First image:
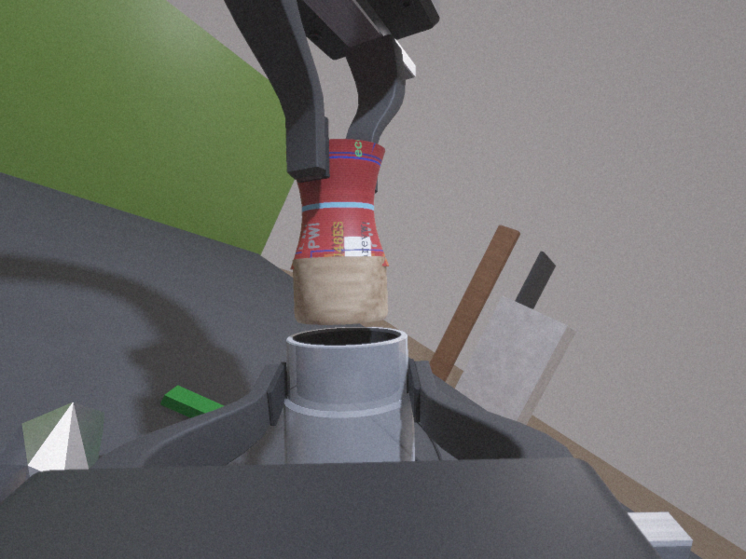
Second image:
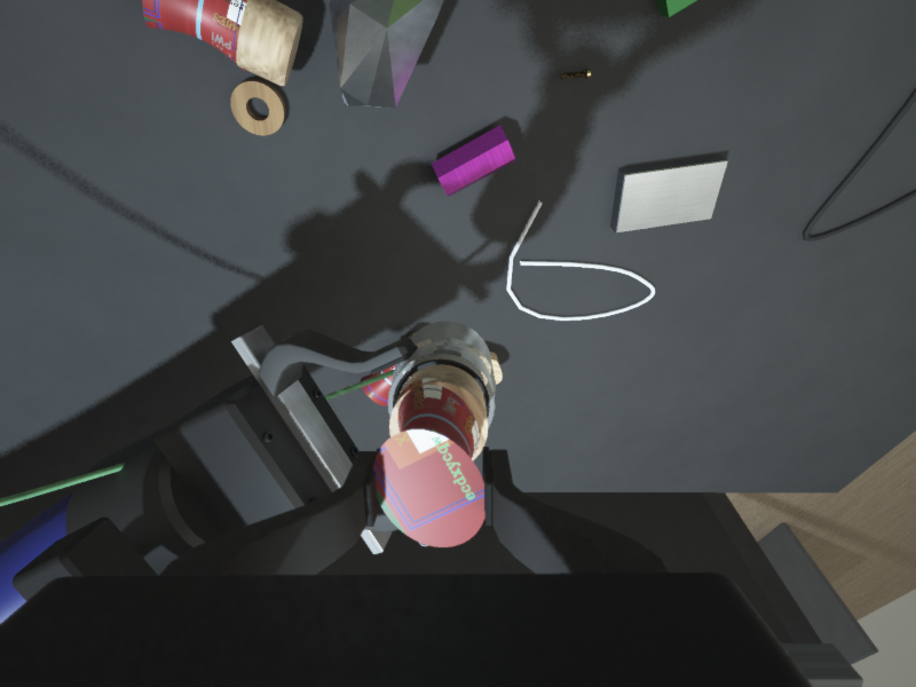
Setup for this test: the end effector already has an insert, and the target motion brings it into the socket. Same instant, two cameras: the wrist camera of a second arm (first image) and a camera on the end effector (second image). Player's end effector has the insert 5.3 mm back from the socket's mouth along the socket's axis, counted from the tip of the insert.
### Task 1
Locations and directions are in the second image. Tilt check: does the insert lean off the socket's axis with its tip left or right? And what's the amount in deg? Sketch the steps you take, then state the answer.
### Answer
Tip at (441, 405)
50 mm back along its center line: (431, 478)
If it were straight, that would be at (432, 480)
The difference has a component of 0.3 px left
At about 3.96 px/mm, that's 0.3 / 3.96 = 0.1 mm
Its back end leans asin(0.1 / 50) = 0° that way
Answer: 0°
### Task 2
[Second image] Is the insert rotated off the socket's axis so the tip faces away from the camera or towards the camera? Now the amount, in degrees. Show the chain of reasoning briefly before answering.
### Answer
Tip at (441, 405)
50 mm back along its center line: (431, 478)
If it were straight, that would be at (432, 480)
The difference has a component of 1.7 px towards the camera
At about 3.54 px/mm, that's 1.7 / 3.54 = 0.5 mm
Its back end leans asin(0.5 / 50) = 1° that way, so its tip points away from the camera
Answer: away, 1°
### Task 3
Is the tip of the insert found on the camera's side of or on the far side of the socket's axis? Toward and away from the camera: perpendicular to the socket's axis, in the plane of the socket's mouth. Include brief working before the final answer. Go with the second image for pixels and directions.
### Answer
The second image: tip at (441, 405), socket at (441, 405)
The first image: tip at (341, 319), socket at (347, 335)
Let g be the gap along the axis, d the offset away from the second image's camera, and s the offset to the right in the second image
s ≈ 0.2 mm
In the second image it looks -0.2 mm out along the axis: 0.38 g + 0.93 d = -0.2
In the first image it looks 5.4 mm out along the axis: 0.99 g - 0.1 d + 0.12 s = 5.4
Solving: g = 5.2 mm, d = -2.3 mm
Answer: camera's side
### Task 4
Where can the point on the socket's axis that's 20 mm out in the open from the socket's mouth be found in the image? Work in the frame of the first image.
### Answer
(345, 274)
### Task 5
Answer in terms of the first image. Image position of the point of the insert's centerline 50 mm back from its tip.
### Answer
(336, 169)
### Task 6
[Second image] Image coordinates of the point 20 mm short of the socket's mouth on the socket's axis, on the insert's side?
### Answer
(438, 428)
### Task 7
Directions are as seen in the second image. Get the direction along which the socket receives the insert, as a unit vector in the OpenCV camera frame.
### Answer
[0.02, -0.25, 0.97]
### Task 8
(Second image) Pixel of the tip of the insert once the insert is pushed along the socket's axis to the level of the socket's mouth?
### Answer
(442, 399)
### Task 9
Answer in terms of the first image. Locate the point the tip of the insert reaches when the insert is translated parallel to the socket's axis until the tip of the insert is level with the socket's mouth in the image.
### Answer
(342, 334)
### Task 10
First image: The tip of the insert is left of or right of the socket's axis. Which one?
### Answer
left
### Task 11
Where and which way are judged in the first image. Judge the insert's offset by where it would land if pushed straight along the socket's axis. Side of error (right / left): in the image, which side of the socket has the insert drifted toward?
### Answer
Left
